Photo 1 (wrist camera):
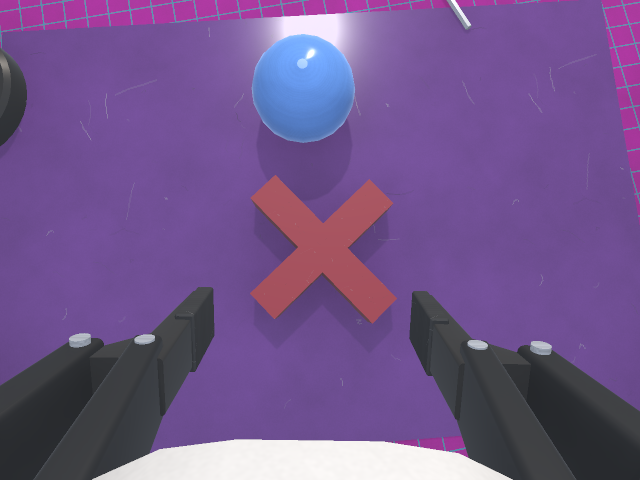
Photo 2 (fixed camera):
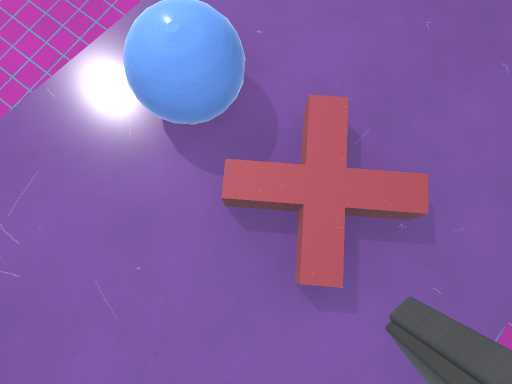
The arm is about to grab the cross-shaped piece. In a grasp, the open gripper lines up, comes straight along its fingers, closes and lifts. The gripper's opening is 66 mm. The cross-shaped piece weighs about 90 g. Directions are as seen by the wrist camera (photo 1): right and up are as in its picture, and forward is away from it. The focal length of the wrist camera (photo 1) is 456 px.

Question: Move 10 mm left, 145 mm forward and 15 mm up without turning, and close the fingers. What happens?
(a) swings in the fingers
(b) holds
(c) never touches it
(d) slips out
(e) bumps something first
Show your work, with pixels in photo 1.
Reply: Open fingertips: [249, 254] and [350, 256]
Their height above the table: 6 mm
Way in: a finger hits the cross-shaped piece at [360, 278].
Answer: e
